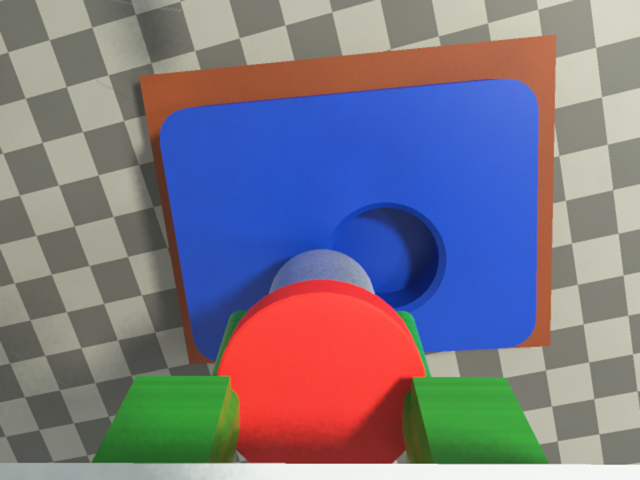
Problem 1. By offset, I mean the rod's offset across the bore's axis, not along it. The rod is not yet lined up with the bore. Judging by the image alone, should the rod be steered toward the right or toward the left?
Toward the right
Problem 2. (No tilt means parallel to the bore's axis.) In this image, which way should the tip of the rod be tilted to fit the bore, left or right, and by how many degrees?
Right, 4 degrees
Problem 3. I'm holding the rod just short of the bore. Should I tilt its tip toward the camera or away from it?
Toward the camera.
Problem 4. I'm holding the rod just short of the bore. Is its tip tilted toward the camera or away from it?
Away from the camera.
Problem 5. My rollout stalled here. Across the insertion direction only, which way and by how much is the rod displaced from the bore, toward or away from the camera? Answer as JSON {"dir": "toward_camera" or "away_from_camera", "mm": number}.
{"dir": "away_from_camera", "mm": 8.5}
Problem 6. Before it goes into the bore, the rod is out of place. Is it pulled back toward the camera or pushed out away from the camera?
Pushed out
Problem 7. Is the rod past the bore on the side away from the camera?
Yes
